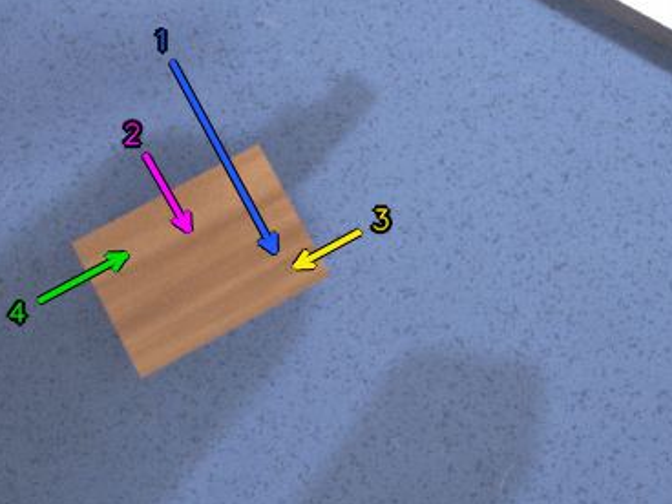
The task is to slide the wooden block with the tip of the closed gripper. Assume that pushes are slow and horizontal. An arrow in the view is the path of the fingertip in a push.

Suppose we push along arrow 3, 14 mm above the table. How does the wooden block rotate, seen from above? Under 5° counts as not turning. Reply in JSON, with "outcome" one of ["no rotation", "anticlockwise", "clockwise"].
{"outcome": "clockwise"}
